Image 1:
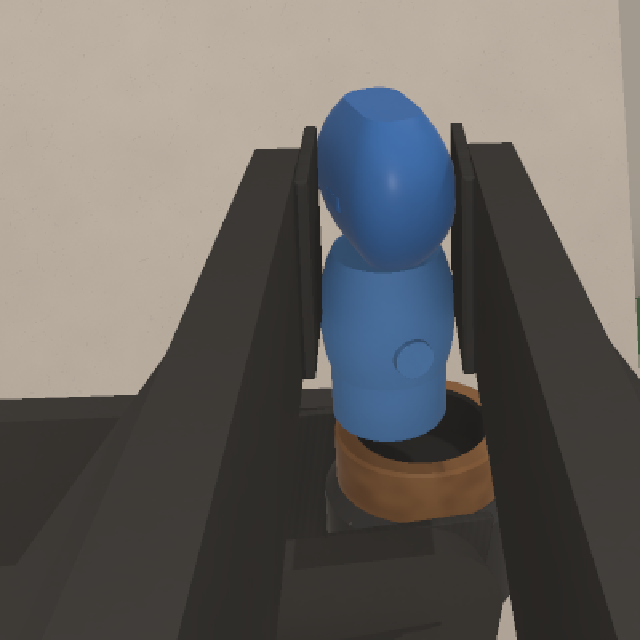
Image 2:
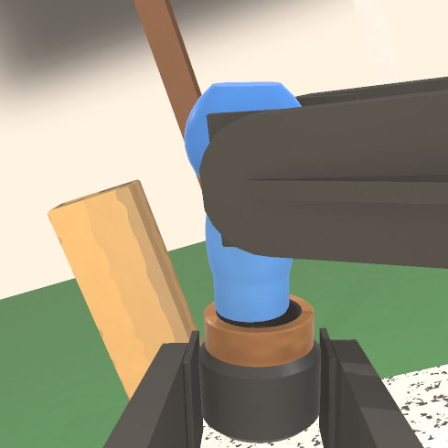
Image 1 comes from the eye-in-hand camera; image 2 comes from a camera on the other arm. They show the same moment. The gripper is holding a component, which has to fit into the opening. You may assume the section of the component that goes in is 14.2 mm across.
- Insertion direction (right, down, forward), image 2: [0.01, 0.91, 0.41]
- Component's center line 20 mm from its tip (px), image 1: (386, 266)
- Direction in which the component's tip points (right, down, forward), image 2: [0.01, 0.91, 0.41]
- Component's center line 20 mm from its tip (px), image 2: (249, 204)
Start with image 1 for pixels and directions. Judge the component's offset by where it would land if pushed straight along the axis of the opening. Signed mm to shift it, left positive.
-3.9 mm
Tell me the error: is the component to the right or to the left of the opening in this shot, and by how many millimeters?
To the left, 3.9 millimeters
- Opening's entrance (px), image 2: (258, 310)
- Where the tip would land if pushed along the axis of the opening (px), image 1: (390, 424)
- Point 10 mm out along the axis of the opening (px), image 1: (420, 353)
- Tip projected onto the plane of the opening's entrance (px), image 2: (252, 317)
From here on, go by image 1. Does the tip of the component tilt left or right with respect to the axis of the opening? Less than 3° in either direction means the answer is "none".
none
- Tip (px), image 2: (251, 307)
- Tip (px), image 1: (389, 410)
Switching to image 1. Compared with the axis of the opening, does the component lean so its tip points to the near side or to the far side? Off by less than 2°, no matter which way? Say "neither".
neither
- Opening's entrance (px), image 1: (421, 423)
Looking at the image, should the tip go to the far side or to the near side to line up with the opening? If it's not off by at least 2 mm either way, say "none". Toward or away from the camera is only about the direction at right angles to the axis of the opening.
none
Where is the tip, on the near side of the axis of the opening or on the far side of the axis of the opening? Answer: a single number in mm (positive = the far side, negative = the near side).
-0.1
